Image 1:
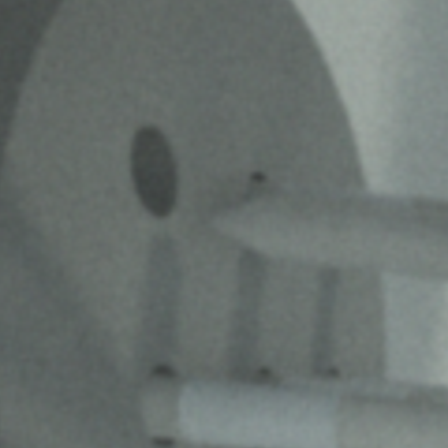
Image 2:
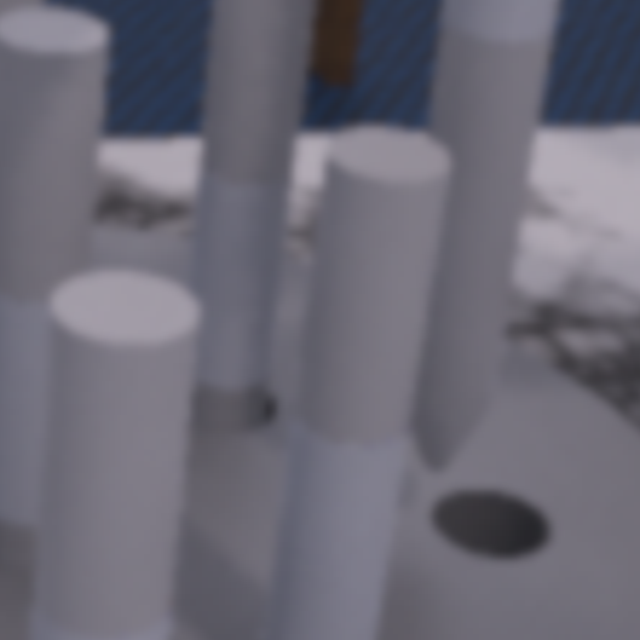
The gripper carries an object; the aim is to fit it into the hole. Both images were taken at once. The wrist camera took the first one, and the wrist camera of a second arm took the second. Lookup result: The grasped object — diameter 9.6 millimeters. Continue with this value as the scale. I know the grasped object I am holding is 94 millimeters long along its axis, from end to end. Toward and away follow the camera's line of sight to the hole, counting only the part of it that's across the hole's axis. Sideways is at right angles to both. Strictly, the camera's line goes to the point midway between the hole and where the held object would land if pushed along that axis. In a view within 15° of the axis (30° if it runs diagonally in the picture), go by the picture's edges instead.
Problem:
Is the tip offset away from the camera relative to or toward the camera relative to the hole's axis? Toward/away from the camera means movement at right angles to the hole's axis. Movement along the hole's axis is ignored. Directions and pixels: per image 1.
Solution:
away
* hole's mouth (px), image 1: [155, 172]
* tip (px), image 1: [215, 220]
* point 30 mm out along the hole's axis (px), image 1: [360, 192]
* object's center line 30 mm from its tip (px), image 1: [415, 243]
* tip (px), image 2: [435, 465]
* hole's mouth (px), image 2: [490, 522]
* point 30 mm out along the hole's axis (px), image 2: [541, 258]
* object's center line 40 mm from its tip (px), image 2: [487, 91]
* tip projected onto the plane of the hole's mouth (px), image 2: [425, 519]
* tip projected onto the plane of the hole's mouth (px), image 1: [172, 215]
